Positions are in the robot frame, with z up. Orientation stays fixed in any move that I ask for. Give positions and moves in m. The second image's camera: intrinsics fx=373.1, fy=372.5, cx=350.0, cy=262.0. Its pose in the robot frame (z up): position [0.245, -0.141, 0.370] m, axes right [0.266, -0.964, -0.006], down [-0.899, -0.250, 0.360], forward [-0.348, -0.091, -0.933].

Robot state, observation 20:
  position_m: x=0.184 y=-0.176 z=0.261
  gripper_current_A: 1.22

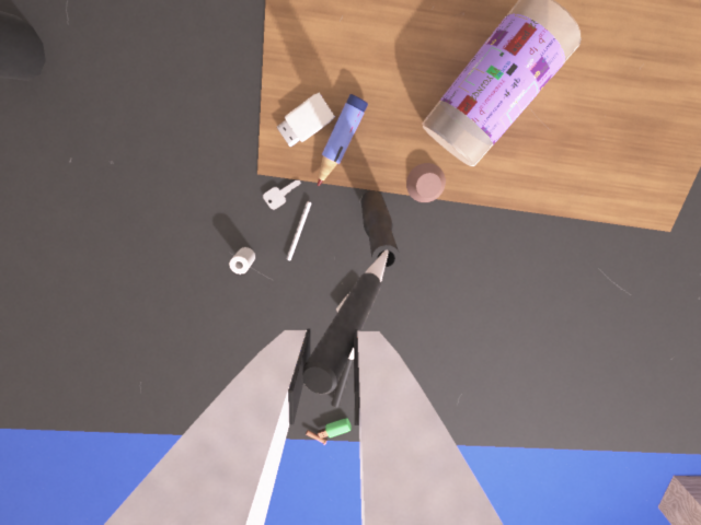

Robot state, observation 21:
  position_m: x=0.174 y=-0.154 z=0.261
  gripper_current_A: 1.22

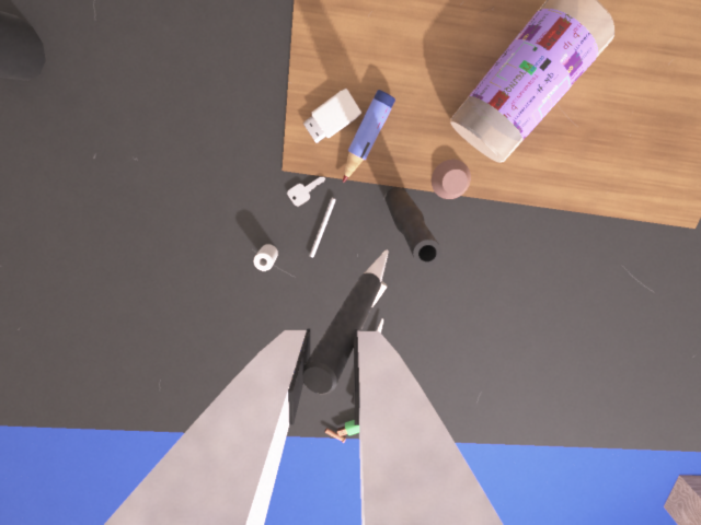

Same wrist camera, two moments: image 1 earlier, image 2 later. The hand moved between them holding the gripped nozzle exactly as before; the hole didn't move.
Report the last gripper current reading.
1.22 A
